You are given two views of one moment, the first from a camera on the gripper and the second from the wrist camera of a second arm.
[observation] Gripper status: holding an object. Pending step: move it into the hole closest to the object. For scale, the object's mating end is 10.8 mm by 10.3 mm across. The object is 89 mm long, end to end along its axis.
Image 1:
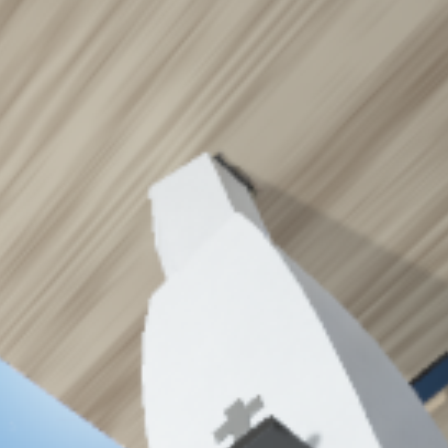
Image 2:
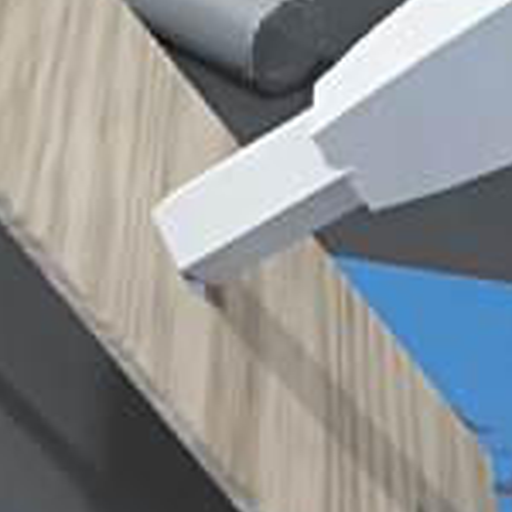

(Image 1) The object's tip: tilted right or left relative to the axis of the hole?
right

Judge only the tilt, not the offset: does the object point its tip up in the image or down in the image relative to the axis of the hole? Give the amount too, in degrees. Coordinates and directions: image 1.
up, 2 deg

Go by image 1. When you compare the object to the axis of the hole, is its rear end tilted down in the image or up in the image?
down

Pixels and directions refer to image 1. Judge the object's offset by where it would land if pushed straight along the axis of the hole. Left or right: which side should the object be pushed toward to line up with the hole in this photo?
right

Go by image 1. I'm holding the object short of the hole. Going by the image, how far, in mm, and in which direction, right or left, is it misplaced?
2 mm, left
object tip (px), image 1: [192, 201]
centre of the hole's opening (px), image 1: [205, 210]
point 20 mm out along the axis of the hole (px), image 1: [255, 285]
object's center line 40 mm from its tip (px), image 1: [266, 386]
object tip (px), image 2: [184, 241]
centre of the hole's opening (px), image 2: [193, 259]
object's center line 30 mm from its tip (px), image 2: [426, 97]
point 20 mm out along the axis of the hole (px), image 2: [357, 164]
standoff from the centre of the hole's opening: 0 mm
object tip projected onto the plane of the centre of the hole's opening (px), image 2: [180, 243]
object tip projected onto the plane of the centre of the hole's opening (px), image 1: [191, 200]

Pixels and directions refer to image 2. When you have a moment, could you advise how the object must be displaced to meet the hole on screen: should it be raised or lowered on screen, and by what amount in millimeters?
Lowered, 2 mm

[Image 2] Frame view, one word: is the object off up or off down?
up
